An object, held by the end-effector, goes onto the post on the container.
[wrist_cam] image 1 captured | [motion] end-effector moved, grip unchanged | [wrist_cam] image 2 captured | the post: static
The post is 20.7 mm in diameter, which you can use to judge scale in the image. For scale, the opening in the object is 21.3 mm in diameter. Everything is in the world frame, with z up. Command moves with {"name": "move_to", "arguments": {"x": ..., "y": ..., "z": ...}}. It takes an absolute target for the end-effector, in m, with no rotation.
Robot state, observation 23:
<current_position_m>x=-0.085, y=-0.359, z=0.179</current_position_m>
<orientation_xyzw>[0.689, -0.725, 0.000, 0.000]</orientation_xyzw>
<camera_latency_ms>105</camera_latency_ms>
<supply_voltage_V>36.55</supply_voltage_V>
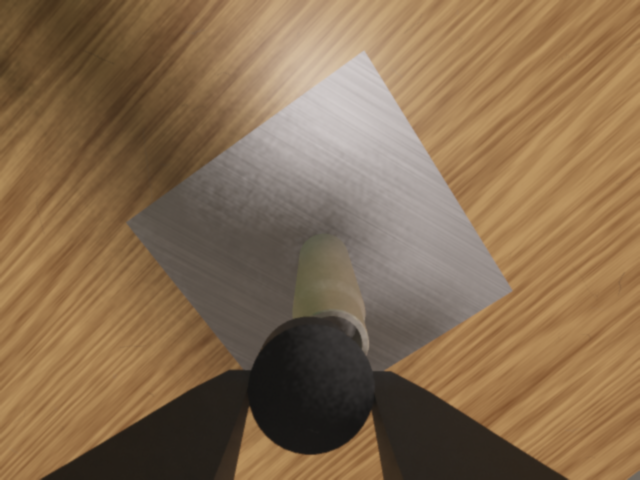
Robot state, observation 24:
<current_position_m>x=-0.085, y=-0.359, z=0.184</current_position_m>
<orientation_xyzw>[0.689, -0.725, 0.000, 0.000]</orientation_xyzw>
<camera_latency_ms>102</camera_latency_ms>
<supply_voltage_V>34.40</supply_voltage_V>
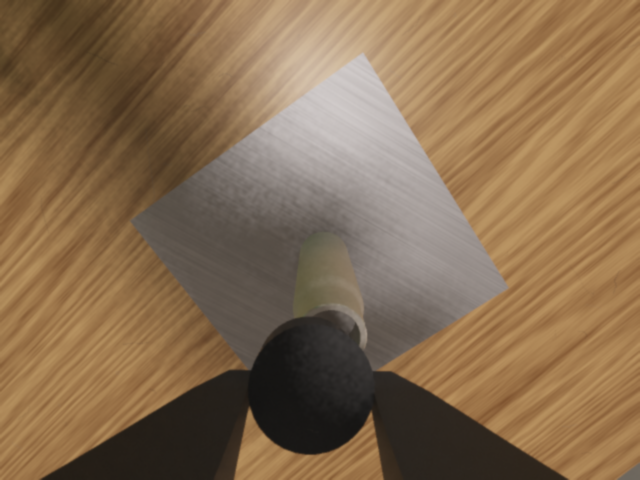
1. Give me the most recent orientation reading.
[0.689, -0.725, 0.000, 0.000]
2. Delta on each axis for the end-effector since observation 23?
x=0.000, y=0.000, z=0.005
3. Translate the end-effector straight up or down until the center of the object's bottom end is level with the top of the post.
{"name": "move_to", "arguments": {"x": -0.085, "y": -0.359, "z": 0.169}}
